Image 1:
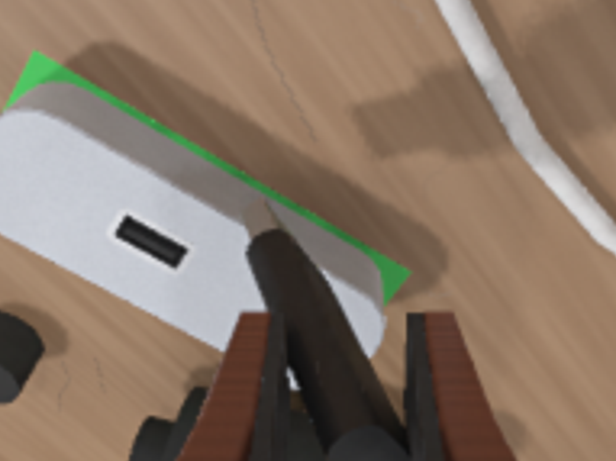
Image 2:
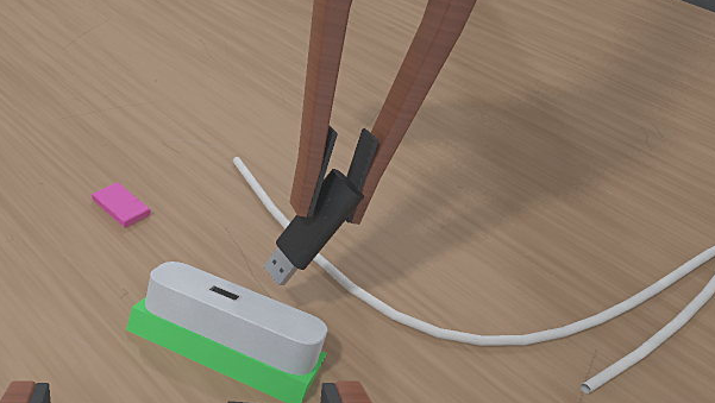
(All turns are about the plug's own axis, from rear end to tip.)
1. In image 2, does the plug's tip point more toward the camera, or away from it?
away

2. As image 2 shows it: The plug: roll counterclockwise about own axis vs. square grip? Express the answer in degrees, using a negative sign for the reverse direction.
30

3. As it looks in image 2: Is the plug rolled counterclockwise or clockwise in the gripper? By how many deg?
30° counterclockwise
